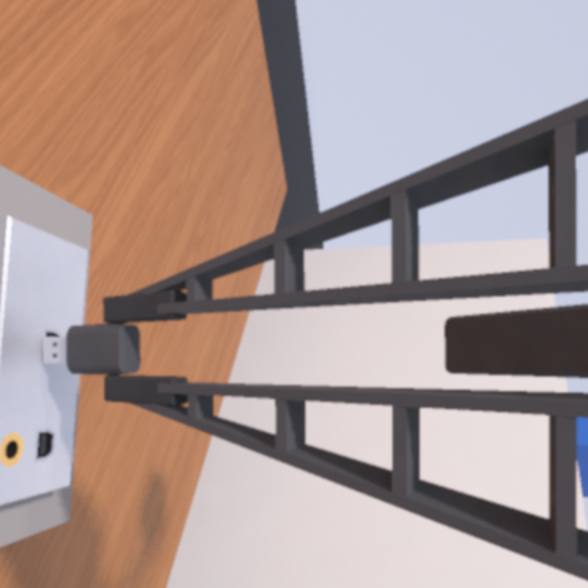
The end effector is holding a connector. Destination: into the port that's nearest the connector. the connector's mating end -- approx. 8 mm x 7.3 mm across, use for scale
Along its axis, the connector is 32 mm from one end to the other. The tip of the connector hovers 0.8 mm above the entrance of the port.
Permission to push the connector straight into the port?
No. Tilt the connector's rear end 3° toward the bottom of the picture and 8° away from the viewer, pivoting on its tip. Turn it 4° clockwise, as seen from its rear end. Shift the connector 1.7 mm toward the top of the picture and 2.0 mm away from the viewer. Then push it straight in.
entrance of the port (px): (52, 345)
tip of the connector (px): (50, 350)
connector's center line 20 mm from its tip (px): (97, 349)
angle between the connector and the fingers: 0°
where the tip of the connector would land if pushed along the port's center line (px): (48, 350)
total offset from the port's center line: 2.6 mm
